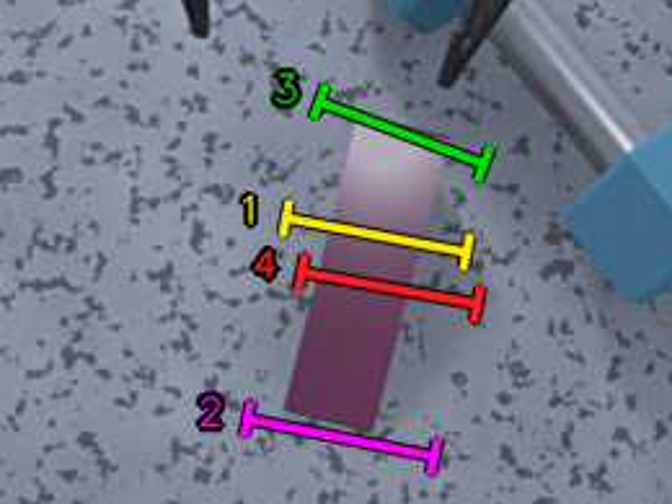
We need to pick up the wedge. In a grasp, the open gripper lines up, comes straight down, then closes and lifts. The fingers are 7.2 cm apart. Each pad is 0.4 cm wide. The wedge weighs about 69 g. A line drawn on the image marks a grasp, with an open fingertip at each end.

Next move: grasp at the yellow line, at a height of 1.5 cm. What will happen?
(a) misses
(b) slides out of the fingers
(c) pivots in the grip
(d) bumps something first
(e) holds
e
